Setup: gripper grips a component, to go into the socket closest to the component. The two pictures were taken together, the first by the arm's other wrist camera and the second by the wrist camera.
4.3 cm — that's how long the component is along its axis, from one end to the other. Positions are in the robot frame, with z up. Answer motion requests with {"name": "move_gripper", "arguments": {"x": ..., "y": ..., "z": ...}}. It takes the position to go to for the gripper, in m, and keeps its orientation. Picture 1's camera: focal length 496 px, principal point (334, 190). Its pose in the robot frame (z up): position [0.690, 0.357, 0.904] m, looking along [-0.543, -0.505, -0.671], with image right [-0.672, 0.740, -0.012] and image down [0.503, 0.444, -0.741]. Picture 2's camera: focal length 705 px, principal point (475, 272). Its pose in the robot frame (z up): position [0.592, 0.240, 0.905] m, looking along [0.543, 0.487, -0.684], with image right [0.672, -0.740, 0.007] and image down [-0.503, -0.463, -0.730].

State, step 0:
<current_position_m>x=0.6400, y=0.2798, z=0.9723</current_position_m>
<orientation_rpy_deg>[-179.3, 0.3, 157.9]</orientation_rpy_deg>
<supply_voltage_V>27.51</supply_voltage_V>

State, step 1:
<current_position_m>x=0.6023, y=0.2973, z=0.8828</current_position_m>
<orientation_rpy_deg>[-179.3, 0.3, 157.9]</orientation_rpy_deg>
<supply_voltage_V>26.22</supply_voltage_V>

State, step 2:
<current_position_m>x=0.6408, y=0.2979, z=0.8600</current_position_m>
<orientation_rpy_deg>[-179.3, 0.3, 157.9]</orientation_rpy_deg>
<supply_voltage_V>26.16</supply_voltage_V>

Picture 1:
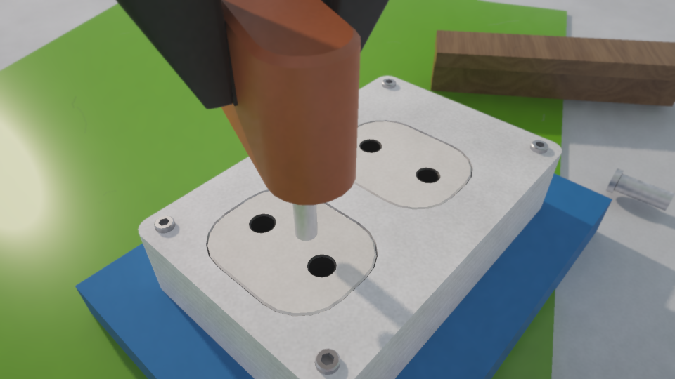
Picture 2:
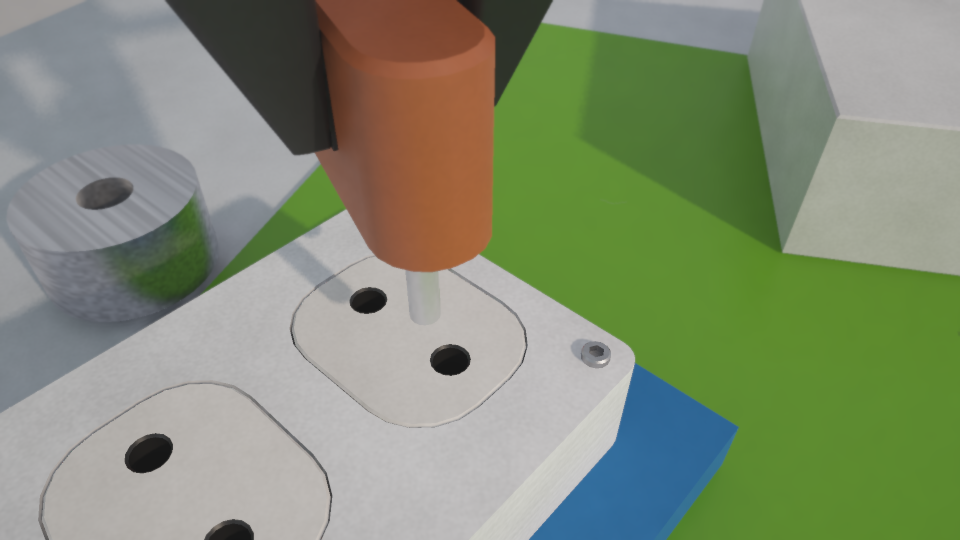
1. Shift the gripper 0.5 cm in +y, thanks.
{"name": "move_gripper", "arguments": {"x": 0.6408, "y": 0.3029, "z": 0.8600}}

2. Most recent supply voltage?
26.16 V

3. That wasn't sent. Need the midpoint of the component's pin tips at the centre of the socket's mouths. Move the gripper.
{"name": "move_gripper", "arguments": {"x": 0.6411, "y": 0.2978, "z": 0.8479}}
